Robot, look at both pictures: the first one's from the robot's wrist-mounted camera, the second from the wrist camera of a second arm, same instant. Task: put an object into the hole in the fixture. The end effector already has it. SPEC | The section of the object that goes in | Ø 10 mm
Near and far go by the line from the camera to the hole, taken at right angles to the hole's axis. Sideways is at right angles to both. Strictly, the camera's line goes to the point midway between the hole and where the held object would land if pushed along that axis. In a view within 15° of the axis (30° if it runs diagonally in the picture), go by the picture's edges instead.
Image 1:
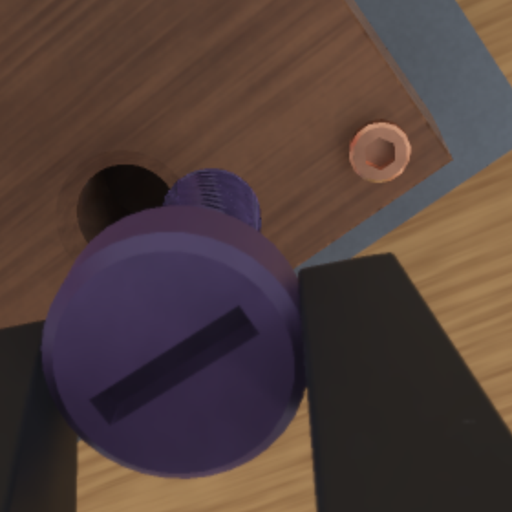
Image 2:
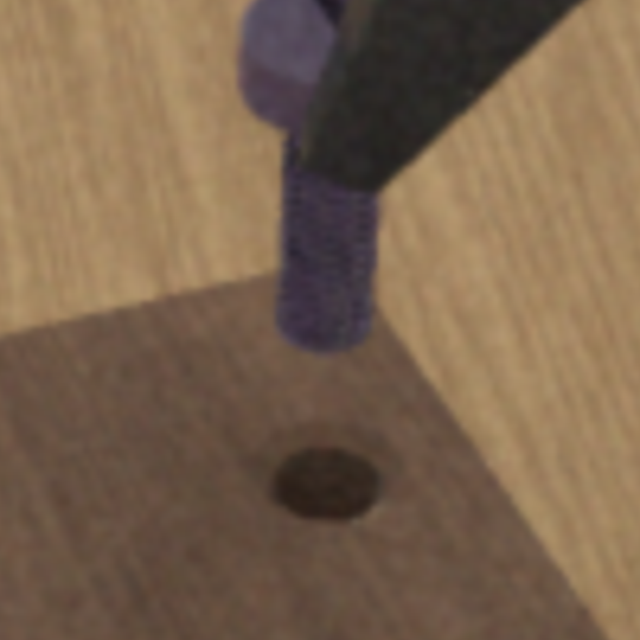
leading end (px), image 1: (212, 215)
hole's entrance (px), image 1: (124, 220)
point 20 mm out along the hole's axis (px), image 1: (93, 282)
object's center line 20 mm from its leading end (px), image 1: (194, 284)
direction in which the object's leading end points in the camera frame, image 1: [0.10, -0.44, 0.89]
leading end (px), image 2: (323, 326)
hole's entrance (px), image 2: (328, 469)
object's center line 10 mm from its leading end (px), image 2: (328, 247)
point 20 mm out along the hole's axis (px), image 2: (338, 315)
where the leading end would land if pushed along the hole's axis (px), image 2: (318, 398)
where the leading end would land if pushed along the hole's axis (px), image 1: (219, 189)
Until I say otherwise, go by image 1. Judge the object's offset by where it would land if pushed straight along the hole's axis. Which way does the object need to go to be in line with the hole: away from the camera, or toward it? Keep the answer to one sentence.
It needs to go away from the camera.
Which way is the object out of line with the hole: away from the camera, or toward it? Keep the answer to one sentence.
It is out of line toward the camera.
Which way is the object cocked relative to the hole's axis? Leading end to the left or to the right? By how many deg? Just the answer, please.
0 deg
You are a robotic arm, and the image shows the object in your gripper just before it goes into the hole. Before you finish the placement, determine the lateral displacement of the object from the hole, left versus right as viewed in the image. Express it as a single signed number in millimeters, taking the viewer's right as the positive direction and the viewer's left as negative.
+8.3 mm
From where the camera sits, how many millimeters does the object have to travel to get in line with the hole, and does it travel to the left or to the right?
8.3 mm, to the left
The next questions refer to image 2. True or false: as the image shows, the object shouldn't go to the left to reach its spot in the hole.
True
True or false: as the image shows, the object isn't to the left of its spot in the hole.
False
